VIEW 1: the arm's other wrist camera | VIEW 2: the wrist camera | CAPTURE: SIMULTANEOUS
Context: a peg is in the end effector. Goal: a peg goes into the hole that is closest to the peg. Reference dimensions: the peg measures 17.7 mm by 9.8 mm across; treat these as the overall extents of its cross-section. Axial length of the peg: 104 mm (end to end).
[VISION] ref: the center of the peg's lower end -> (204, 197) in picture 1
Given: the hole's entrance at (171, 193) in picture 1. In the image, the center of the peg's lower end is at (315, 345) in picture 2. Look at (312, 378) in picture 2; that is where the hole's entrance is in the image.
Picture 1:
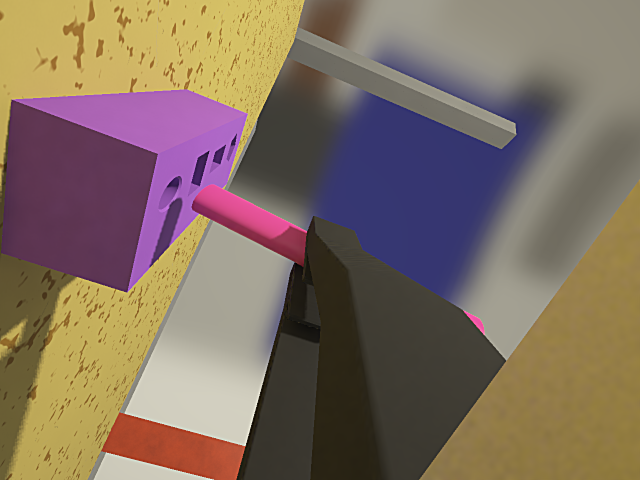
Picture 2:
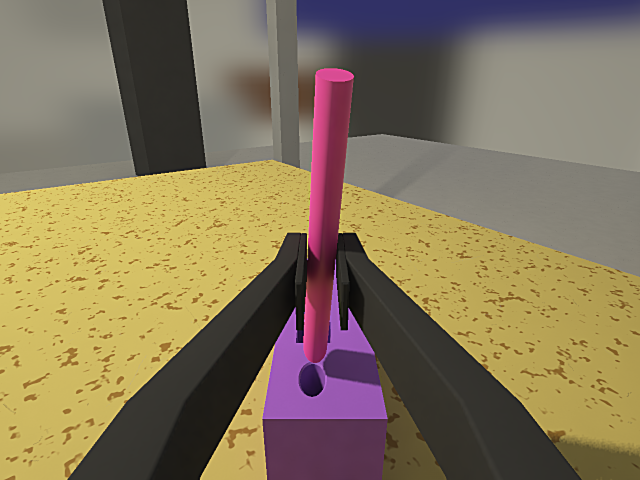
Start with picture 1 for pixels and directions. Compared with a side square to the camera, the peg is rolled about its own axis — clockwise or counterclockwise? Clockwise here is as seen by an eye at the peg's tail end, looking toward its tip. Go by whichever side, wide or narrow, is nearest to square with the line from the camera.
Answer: Counterclockwise

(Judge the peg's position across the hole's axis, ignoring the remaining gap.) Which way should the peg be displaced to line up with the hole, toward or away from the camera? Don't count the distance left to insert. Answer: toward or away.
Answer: toward

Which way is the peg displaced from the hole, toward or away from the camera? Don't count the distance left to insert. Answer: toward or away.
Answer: away

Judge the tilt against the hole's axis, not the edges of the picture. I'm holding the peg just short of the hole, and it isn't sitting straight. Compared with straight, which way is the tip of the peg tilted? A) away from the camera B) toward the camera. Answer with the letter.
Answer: A

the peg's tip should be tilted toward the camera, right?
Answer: yes

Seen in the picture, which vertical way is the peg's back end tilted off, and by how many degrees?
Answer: Down, 7°

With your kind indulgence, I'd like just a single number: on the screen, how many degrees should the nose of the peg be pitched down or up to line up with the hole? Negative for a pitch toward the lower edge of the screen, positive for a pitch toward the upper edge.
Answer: -7°
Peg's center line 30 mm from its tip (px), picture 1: (281, 236)
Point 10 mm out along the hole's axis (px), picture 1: (201, 204)
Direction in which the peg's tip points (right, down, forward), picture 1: [-0.89, -0.45, 0.02]
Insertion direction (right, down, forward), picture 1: [-0.93, -0.34, -0.14]
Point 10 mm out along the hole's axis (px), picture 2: (312, 358)
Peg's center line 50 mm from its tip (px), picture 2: (322, 246)
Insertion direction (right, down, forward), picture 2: [0.00, 0.92, 0.39]
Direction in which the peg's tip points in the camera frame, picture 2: [-0.06, 0.83, 0.56]
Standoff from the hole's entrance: 8.6 mm
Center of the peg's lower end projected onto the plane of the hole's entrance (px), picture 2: (315, 361)
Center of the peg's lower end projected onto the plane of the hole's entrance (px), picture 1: (180, 188)
